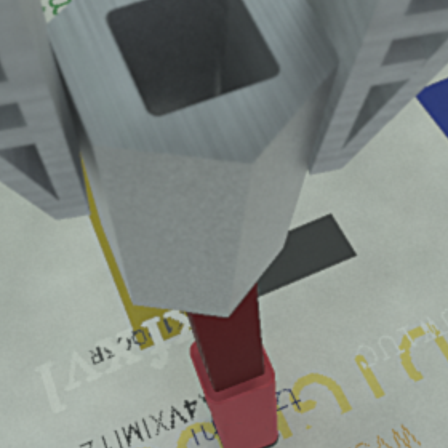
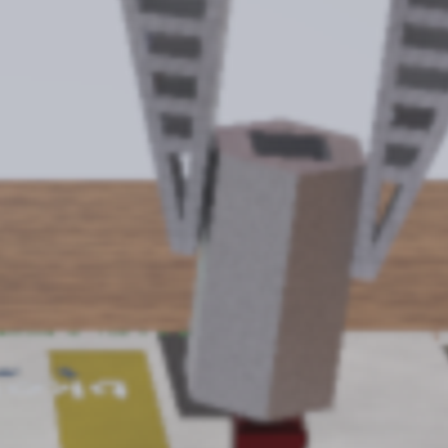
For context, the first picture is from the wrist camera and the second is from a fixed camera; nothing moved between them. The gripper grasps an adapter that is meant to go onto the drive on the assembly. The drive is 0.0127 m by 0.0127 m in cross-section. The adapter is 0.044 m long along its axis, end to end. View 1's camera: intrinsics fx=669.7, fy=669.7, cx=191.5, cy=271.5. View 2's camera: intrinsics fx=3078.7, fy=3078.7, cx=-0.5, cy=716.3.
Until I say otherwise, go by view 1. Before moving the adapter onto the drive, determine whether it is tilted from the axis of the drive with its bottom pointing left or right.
left
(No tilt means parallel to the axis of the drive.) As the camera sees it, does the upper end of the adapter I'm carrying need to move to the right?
No
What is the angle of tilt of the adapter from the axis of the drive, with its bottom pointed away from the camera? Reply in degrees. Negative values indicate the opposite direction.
7
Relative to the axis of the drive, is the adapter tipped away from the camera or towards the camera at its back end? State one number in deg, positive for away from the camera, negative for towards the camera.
-7
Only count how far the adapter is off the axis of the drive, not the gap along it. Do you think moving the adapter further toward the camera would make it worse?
Yes
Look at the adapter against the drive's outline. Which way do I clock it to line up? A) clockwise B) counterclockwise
A
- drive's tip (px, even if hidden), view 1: (205, 239)
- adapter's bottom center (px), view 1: (191, 236)
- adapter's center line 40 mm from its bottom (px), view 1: (191, 67)
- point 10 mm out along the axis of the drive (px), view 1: (197, 205)
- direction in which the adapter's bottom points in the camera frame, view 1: [0.00, 0.37, 0.93]
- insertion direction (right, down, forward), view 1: [0.13, 0.46, 0.88]
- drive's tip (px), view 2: (270, 414)
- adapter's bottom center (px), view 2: (258, 388)
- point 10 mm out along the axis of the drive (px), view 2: (272, 357)
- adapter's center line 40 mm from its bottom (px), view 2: (287, 166)
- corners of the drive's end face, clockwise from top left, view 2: (238, 405), (298, 406), (302, 422), (241, 421)
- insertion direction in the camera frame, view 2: [0.00, 0.93, 0.36]
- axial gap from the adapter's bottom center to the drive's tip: 0.0049 m
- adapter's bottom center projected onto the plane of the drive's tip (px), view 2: (257, 416)
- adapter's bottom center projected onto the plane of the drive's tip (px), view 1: (195, 252)
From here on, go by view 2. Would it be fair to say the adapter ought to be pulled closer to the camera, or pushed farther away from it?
pushed
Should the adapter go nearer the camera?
No
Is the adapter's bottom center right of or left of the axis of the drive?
left
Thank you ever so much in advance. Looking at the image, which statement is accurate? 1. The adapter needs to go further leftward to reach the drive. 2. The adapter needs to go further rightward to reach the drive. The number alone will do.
2
